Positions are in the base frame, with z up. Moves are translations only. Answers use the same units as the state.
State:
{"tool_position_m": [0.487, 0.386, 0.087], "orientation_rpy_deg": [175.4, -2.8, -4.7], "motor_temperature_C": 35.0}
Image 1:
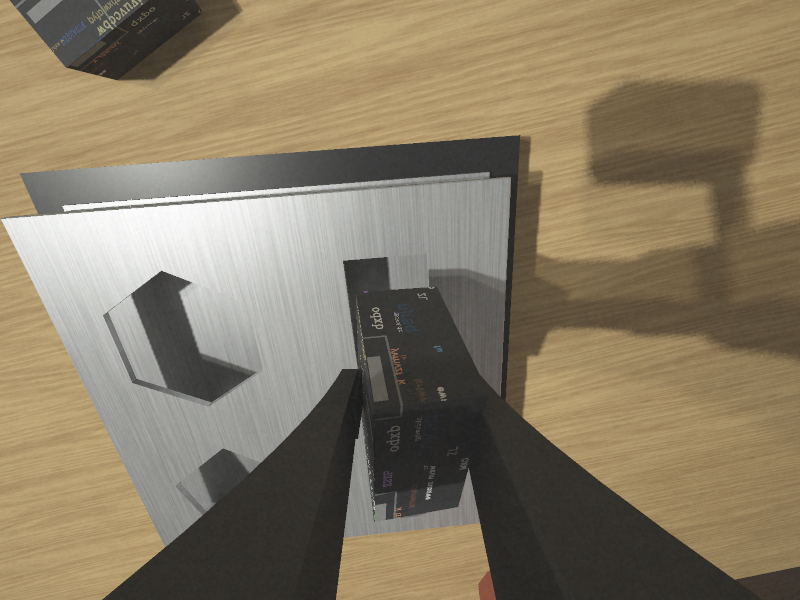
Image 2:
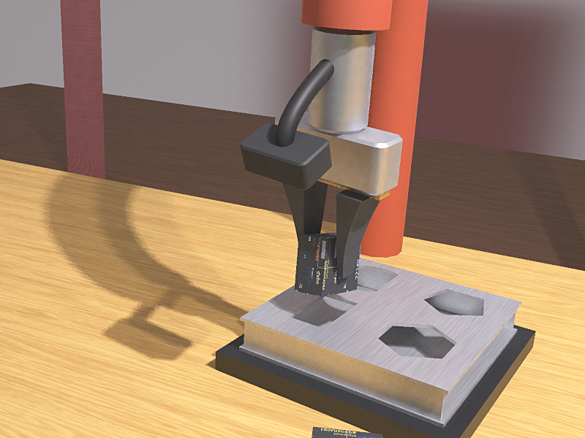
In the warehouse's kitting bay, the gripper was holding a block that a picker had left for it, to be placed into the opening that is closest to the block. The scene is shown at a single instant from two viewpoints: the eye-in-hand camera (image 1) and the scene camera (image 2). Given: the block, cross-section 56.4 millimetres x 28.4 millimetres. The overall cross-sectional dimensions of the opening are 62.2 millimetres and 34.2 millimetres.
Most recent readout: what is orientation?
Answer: [175.4, -2.8, -4.7]
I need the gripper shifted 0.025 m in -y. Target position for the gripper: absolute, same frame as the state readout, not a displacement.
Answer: [0.487, 0.361, 0.087]
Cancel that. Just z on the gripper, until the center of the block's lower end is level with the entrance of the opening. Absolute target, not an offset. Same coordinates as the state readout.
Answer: [0.487, 0.386, 0.069]
